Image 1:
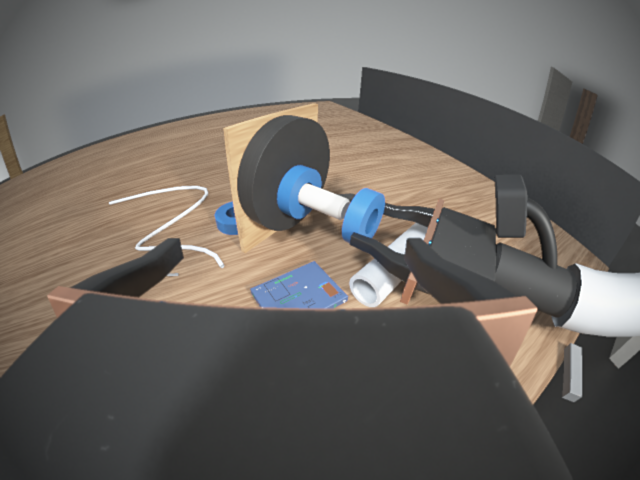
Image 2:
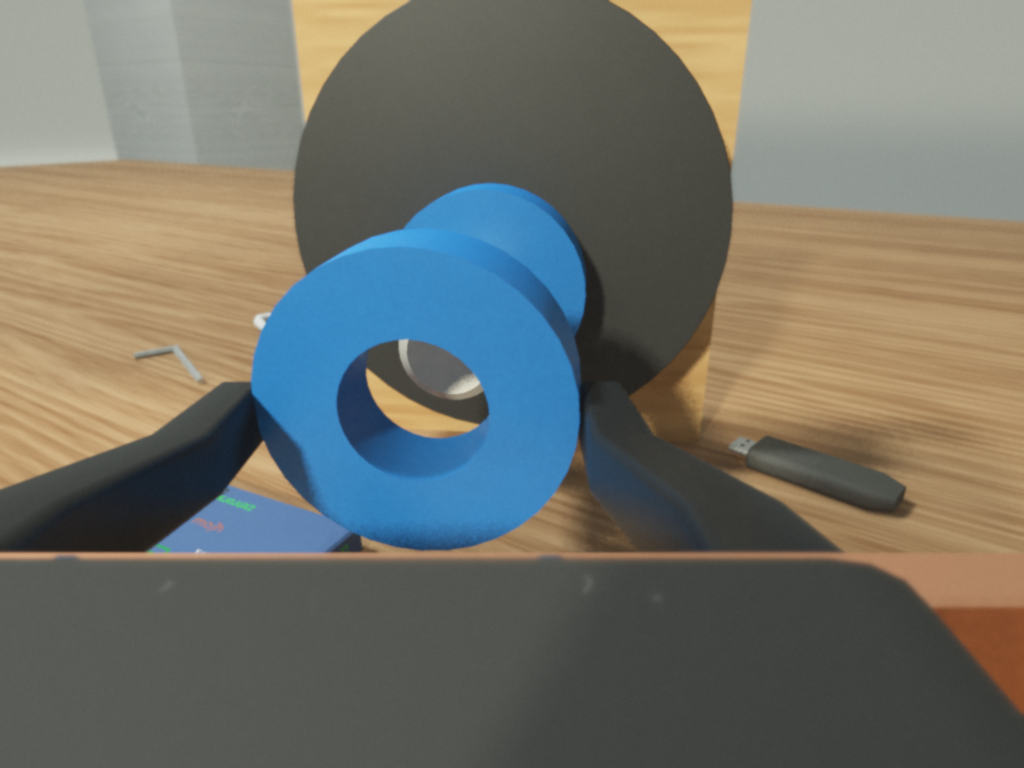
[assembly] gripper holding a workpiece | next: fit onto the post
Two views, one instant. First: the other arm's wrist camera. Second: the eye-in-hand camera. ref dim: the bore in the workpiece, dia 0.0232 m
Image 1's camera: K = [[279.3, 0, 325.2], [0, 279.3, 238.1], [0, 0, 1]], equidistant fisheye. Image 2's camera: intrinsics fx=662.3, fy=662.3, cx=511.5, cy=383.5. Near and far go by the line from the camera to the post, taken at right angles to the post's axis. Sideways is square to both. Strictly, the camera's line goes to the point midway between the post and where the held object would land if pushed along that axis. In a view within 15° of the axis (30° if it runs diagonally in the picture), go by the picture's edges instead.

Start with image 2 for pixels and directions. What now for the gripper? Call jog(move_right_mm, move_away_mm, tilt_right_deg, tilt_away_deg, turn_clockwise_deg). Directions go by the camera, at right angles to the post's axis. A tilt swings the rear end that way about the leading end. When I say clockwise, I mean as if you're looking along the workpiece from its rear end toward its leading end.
jog(0.3, 0.0, 0, 0, 0)
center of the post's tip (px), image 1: [345, 210]
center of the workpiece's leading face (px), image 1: [357, 215]
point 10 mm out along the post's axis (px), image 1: [355, 214]
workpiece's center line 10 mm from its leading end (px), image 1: [367, 219]
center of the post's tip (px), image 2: [448, 354]
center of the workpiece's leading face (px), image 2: [433, 376]
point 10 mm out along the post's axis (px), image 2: [436, 374]
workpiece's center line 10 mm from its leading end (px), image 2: [419, 401]
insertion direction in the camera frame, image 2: [0.11, -0.38, 0.92]
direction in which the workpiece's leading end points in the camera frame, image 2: [0.11, -0.39, 0.92]
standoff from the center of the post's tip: 11.6 mm
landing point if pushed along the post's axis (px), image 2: [447, 353]
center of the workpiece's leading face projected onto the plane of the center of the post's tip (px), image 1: [345, 210]
